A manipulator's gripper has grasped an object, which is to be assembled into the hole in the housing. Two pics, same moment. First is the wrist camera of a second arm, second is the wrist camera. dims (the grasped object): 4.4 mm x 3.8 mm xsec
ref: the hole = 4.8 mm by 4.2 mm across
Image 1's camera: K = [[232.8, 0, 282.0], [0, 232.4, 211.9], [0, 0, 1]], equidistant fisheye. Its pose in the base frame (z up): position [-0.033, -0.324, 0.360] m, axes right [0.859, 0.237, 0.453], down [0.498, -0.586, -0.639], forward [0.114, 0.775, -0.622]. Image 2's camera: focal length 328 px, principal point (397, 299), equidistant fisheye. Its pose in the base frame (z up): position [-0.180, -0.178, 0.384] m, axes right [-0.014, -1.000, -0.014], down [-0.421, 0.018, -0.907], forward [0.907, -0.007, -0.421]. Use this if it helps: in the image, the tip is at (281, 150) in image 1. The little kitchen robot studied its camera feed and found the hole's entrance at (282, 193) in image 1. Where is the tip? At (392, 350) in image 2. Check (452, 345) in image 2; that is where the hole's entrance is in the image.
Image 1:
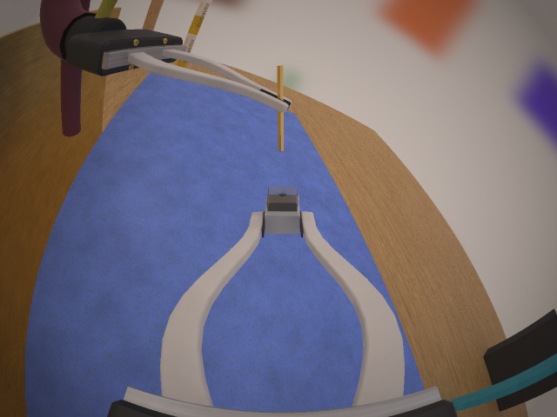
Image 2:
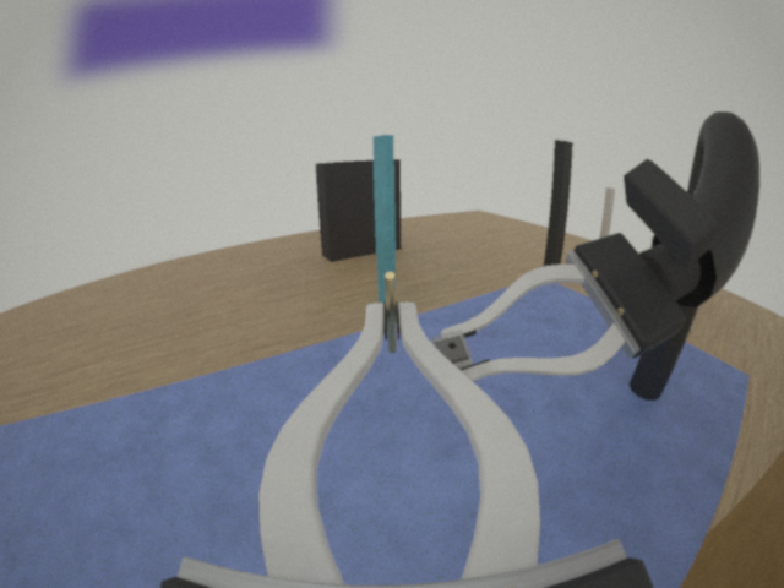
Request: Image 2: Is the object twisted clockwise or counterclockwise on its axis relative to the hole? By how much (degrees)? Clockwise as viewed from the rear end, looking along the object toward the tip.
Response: Unclear from this view: somewhere between 7° clockwise and 31° counterclockwise. A closer look or another angle would help.
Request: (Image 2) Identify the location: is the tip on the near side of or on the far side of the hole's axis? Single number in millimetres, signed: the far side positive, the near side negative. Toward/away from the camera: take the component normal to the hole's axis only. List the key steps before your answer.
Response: Image 2: tip at (392, 350), hole at (452, 345)
Image 1: tip at (281, 150), hole at (282, 193)
Let g be the gap along the axis, d the offset away from image 2's camera, and s the offset to the right in image 2
s ≈ -32.2 mm
In image 2 it looks -10.7 mm out along the axis: 0.51 g + 0.85 d + 0.14 s = -10.7
In image 1 it looks 30.6 mm out along the axis: 0.84 g - 0.22 d - 0.49 s = 30.6
Solving: g = 13.6 mm, d = -15.4 mm
Final answer: -15.4
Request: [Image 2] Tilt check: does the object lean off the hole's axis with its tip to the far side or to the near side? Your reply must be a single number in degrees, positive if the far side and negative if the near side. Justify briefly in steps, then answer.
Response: If it were straight, the object would be seen about 28° from end-on
It's seen about 28° from end-on
Its rear end leans 28 - 28 = 0°
Final answer: 0
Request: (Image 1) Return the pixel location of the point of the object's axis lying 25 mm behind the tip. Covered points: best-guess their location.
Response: (280, 116)
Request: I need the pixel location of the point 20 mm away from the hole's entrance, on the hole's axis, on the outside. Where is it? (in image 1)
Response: (282, 163)
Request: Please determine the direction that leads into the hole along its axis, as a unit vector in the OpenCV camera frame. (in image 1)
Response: [0.00, 0.80, 0.60]
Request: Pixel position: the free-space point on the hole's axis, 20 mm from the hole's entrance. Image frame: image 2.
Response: (457, 326)
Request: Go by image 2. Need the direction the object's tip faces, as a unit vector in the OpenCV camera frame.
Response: [0.00, 0.60, 0.80]
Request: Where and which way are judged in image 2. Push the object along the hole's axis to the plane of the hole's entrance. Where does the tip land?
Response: (393, 361)
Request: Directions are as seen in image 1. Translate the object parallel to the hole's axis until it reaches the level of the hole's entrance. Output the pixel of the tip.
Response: (281, 167)
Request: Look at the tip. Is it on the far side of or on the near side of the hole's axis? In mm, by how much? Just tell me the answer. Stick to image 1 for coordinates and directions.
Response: 35.6 mm to the far side
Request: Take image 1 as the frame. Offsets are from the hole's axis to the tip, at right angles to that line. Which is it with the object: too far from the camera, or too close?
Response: Too far from the camera, 35.6 mm.
